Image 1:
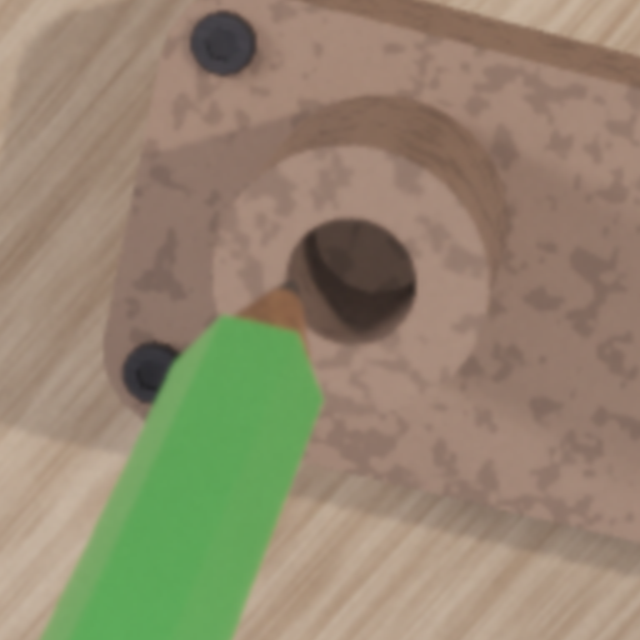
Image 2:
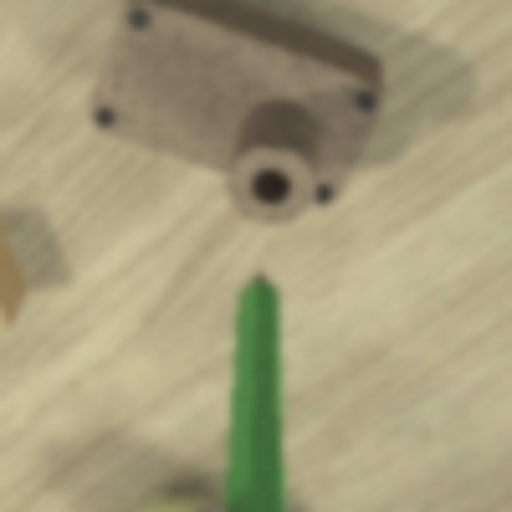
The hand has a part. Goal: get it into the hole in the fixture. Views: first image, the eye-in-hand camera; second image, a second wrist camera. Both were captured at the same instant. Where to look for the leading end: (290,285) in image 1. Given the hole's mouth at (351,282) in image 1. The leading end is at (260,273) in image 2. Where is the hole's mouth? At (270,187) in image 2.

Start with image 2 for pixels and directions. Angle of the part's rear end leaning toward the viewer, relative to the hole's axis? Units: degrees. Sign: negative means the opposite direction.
12
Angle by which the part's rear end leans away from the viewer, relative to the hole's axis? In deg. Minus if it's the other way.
-12
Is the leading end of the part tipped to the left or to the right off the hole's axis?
Left
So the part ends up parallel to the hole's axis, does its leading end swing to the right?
Yes
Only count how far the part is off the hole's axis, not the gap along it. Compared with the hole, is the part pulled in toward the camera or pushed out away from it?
Pushed out
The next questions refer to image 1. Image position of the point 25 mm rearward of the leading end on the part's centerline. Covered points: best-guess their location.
(228,429)
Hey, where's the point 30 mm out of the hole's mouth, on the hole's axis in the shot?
(312,358)
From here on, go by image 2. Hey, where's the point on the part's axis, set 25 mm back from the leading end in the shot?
(259,313)
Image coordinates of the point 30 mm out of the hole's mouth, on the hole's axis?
(260,244)
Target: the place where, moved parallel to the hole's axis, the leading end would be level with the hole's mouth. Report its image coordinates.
(272,207)
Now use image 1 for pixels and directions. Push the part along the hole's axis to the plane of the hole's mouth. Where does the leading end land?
(336,210)
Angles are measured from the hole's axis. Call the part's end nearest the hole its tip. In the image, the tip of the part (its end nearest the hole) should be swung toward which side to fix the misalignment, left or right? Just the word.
left
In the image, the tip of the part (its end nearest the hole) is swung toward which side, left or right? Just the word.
right
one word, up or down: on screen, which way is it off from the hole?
up
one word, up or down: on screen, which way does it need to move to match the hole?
down
